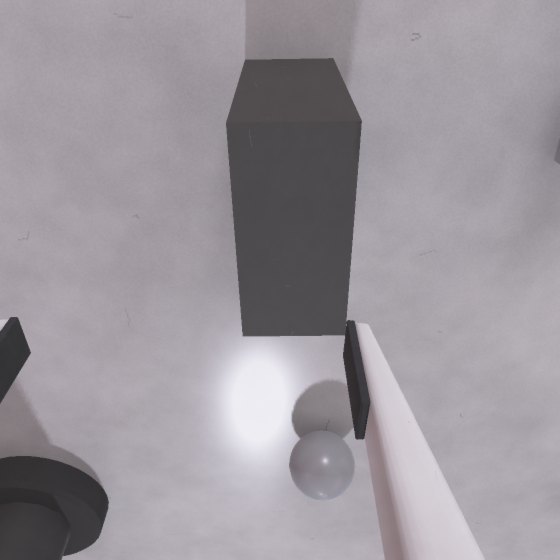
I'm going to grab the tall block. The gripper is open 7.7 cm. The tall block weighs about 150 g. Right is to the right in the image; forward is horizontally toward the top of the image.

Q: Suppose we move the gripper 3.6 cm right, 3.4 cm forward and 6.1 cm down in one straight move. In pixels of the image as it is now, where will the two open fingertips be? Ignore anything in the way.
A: (197, 117) and (449, 121)

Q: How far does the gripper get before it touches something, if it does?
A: All the way

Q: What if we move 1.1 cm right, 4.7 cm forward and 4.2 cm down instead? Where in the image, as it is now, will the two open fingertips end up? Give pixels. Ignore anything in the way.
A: (86, 87) and (384, 91)

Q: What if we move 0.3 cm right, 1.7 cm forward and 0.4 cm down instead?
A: (25, 267) and (363, 271)

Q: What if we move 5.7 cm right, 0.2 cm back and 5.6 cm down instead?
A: (267, 230) and (495, 232)

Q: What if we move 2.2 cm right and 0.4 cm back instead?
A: (119, 345) and (432, 348)

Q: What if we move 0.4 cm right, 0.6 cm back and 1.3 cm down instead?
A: (69, 319) and (353, 322)

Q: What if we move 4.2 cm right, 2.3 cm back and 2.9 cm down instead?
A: (217, 329) and (460, 332)
